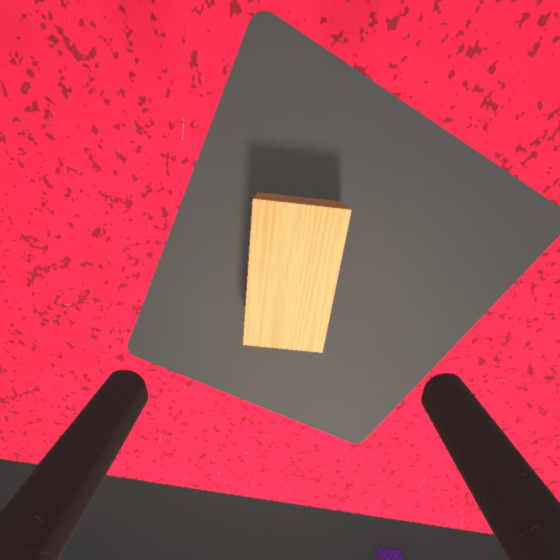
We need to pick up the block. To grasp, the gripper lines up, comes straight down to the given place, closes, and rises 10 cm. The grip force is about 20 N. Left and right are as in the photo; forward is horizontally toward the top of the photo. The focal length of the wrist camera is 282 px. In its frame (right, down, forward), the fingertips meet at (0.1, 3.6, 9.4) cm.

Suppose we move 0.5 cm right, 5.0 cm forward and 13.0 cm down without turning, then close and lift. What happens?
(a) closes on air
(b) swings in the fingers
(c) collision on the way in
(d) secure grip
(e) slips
e

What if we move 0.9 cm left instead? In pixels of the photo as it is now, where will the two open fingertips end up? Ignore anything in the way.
(123, 386) and (393, 389)

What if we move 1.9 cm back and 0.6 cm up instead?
(151, 440) and (417, 444)

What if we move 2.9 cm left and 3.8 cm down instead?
(123, 324) and (319, 325)

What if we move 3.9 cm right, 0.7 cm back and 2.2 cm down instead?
(269, 361) and (490, 364)

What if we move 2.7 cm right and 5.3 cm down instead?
(247, 309) and (427, 311)

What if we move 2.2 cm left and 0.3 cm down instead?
(90, 379) and (353, 382)

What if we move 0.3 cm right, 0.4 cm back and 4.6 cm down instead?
(197, 323) and (382, 324)
